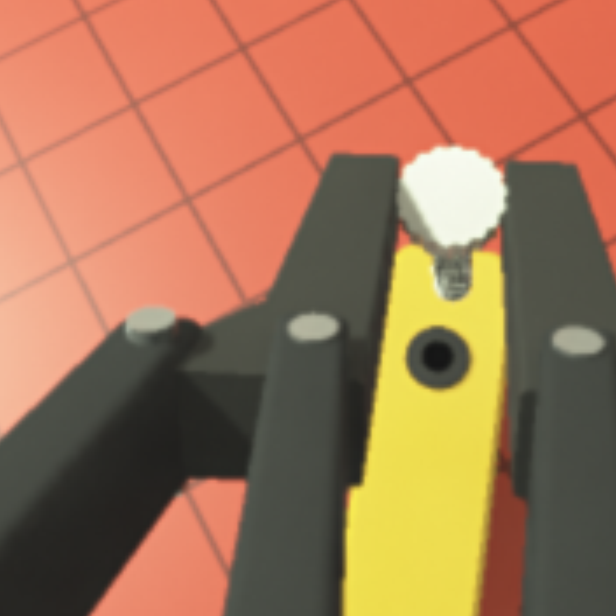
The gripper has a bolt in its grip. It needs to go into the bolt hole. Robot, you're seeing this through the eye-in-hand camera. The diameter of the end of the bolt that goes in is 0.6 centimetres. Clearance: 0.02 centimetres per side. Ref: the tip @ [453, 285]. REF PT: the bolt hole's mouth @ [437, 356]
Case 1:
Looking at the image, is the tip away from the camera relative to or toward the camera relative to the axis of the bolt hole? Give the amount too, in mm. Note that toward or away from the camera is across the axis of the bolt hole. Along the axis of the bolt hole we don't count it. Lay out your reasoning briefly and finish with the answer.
Tip at [453, 285], bolt hole at [437, 356]
Gap along the axis ≈ 44.0 mm
Pushed straight in, it lands at [451, 362]
Its miss has a component of 6.4 px toward the camera
Scale that way ≈ 4.98 px/mm
Offset = 6.4 / 4.98 = 1.3 mm
Answer: Toward, 1.3 mm

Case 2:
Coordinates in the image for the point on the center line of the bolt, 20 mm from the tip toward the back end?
[451, 231]

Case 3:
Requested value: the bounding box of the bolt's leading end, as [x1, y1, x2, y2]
[434, 267, 471, 302]

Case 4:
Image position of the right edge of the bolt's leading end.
[471, 284]

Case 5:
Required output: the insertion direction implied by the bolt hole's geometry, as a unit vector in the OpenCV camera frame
[0.05, 0.38, 0.92]

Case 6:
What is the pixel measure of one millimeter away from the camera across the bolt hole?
5.0

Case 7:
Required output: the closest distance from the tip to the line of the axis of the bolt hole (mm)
3.0 mm
